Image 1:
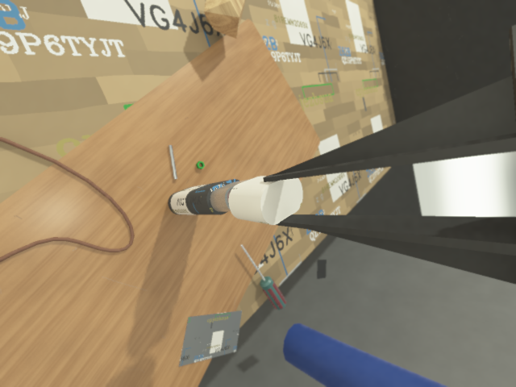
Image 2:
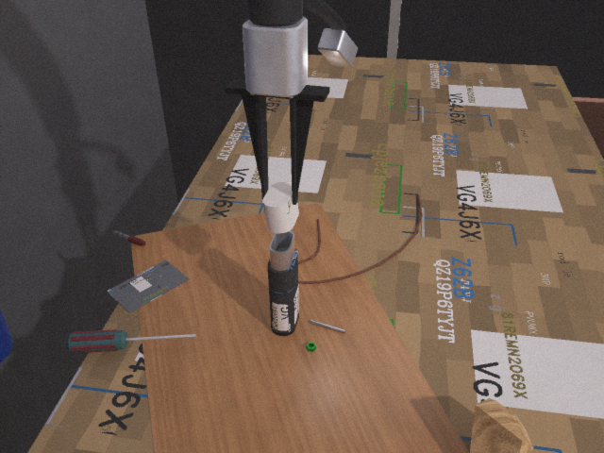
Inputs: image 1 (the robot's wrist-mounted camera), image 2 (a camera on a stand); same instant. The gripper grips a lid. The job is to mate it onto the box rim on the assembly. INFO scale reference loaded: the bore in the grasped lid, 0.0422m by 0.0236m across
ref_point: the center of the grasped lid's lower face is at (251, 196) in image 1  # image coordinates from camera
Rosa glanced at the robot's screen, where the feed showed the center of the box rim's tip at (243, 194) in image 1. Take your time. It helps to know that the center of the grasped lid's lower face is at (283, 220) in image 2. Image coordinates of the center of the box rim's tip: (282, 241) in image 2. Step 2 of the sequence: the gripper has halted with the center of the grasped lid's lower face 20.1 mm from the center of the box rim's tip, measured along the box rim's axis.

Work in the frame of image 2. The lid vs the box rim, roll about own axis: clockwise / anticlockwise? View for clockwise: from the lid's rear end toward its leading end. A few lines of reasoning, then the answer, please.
Across its leading end, its midline runs from (270, 219) to (296, 220)
Matched to the box rim, that would run from (270, 220) to (296, 220)
So it's rolled about 2° clockwise
So: clockwise
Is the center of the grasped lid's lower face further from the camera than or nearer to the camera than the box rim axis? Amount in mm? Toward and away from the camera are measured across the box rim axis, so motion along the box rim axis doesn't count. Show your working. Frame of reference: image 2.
Image 2: leading end at (283, 220), box rim at (282, 241)
Image 1: leading end at (251, 196), box rim at (243, 194)
Let g be the gap along the axis, d the offset away from image 2's camera, and s the offset to the right in image 2
s ≈ 2.3 mm
In image 2 it looks 21.1 mm out along the axis: 0.8 g + 0.6 d = 21.1
In image 1 it looks 6.1 mm out along the axis: 0.63 g - 0.67 d - 0.39 s = 6.1
Solving: g = 20.1 mm, d = 8.4 mm
So: further, 8.4 mm
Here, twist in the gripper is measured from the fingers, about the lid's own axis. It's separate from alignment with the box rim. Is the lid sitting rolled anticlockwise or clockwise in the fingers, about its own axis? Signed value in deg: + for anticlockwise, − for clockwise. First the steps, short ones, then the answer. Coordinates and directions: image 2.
Across its leading end, its midline runs from (270, 219) to (296, 220)
Square in the fingers, that would run from (270, 219) to (296, 220)
So it's rolled about 0°
So: 0
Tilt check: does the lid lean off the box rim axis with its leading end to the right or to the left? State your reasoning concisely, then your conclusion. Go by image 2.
Leading end at (283, 220)
30 mm back along its center line: (279, 195)
If it were straight, that would be at (282, 196)
The difference has a component of 3.2 px to the left
At about 1.0 px/mm, that's 3.2 / 1.0 = 3.2 mm
Its rear end leans asin(3.2 / 30) = 6° that way, so its leading end points to the right
So: right
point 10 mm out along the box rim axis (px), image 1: (250, 194)
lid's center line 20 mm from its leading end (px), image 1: (270, 198)
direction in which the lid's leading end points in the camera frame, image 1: [-0.71, -0.03, 0.71]
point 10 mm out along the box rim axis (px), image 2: (281, 233)
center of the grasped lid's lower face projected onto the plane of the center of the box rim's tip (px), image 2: (284, 236)
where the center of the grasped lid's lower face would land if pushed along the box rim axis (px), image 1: (236, 198)
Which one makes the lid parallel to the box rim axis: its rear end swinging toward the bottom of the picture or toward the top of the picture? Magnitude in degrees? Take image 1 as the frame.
up, 6°
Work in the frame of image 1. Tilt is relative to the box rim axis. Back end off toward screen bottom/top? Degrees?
Toward screen bottom, 6°
